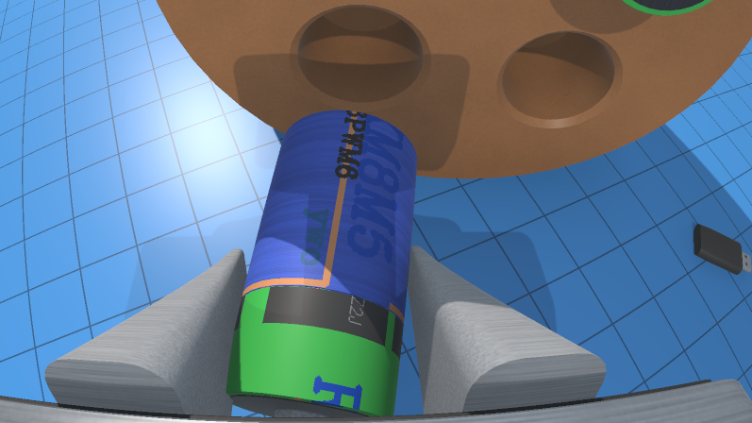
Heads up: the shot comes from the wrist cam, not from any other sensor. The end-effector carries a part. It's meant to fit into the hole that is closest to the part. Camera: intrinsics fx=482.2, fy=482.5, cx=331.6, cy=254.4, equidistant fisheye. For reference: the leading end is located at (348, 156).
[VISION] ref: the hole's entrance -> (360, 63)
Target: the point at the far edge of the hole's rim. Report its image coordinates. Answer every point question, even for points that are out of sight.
(357, 106)
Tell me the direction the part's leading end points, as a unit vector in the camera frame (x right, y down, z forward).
[0.15, -0.88, 0.45]
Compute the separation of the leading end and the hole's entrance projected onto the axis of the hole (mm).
30.0 mm
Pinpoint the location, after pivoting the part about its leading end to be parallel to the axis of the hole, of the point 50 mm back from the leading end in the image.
(335, 362)
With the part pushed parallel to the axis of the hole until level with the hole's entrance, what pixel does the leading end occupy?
(354, 75)
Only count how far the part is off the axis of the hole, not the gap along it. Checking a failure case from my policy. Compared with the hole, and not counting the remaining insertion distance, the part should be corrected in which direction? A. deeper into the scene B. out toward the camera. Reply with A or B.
B
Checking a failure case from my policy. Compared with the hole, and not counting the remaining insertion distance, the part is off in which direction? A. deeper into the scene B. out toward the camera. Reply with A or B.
A
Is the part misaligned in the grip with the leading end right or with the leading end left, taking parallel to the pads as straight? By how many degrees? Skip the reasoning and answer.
right, 9°
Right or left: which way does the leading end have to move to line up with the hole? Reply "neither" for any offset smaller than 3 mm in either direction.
neither
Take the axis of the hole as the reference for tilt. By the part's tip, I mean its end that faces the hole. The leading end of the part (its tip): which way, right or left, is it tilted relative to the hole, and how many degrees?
Right, 5°
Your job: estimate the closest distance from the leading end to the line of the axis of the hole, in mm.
4.9 mm
